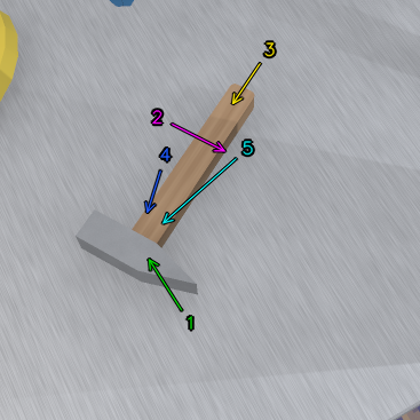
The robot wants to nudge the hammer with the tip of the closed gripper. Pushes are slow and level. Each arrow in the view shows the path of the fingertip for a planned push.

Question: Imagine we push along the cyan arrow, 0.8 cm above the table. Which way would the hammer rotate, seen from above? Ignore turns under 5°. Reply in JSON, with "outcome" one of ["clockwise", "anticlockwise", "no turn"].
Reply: {"outcome": "anticlockwise"}
